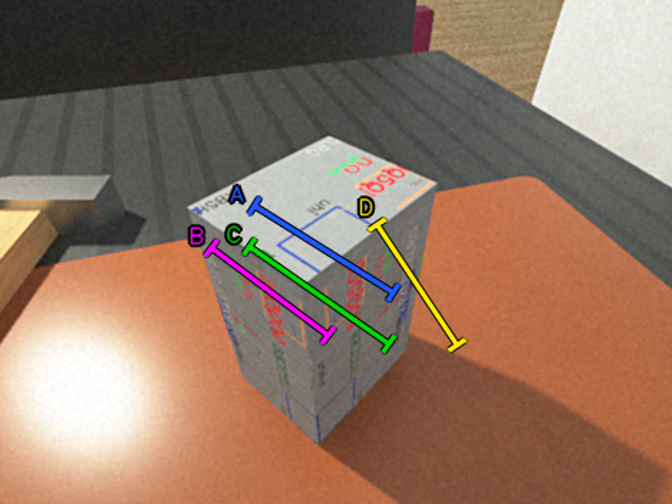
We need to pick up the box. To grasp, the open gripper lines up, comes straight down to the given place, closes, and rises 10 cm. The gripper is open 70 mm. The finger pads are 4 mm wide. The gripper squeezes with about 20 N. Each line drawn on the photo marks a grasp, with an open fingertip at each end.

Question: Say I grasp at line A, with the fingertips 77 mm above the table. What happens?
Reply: It's held firmly, and lifts cleanly.
